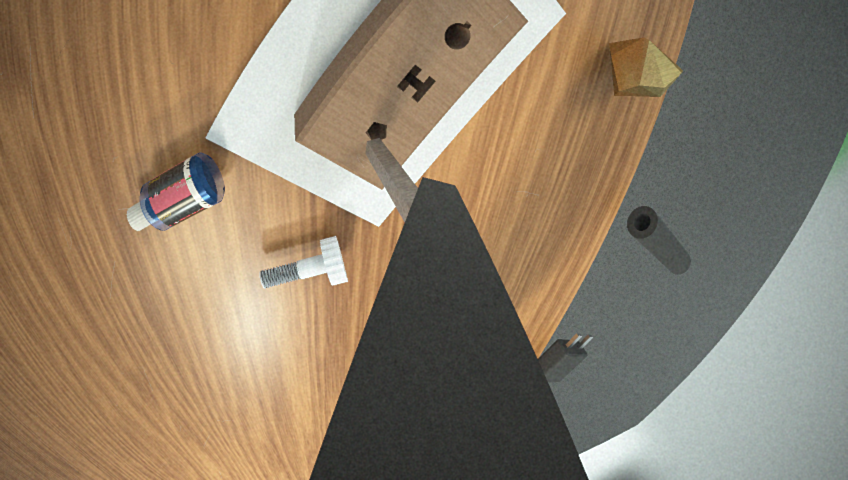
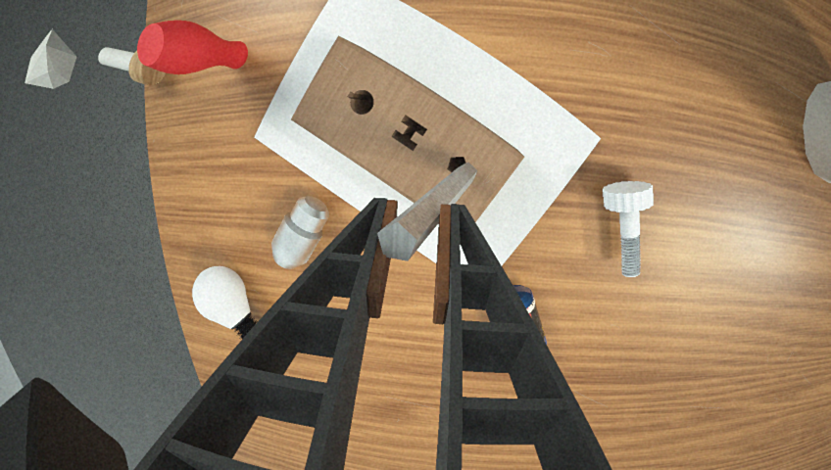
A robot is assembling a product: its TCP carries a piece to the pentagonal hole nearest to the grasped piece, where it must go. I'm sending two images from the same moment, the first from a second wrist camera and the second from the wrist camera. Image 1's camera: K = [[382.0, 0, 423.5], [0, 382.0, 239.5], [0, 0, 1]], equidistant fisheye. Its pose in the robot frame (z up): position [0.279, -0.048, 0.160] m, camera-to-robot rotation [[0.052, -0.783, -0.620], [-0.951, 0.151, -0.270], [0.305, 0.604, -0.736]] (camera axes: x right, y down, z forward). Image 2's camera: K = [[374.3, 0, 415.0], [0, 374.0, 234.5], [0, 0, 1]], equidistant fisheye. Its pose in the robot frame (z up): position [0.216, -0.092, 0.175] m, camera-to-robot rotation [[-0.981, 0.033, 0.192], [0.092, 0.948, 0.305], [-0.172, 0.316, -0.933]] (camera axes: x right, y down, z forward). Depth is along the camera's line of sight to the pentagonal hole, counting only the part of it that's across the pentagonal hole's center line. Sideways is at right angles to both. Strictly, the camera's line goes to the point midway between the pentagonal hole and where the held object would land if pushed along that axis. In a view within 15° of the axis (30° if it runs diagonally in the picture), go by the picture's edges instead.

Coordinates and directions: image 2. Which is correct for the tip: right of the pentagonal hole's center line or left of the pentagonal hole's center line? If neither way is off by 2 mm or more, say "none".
Right
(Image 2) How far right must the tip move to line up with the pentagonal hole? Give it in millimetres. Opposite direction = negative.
-4.0
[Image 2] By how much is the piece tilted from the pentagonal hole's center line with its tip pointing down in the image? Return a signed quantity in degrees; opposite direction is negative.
-1
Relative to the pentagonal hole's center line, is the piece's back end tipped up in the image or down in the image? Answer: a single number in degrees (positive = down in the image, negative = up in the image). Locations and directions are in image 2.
1
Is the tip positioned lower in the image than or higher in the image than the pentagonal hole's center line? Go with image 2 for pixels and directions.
Lower
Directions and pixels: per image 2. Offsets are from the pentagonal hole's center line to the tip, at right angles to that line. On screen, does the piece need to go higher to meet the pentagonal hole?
Yes
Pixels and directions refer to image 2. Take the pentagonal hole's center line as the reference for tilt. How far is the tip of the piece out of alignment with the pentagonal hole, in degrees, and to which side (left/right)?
7 degrees, right
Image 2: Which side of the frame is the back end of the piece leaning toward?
Left
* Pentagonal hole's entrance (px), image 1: (377, 132)
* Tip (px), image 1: (374, 147)
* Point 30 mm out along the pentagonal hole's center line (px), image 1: (398, 170)
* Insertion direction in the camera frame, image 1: [-0.30, -0.60, 0.74]
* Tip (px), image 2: (467, 172)
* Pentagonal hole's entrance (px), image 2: (457, 165)
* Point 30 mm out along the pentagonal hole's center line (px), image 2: (451, 179)
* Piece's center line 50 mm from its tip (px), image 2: (432, 206)
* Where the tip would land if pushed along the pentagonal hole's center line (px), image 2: (467, 170)
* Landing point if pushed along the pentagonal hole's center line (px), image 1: (372, 142)
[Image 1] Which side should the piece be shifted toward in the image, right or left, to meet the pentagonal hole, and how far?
Right, 3.3 mm
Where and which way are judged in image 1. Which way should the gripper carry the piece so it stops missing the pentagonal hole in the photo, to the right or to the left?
It should carry it to the right.
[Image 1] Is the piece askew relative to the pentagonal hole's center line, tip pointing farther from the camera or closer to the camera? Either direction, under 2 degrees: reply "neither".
Farther
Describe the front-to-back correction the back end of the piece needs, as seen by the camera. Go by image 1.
Leaning away from the camera
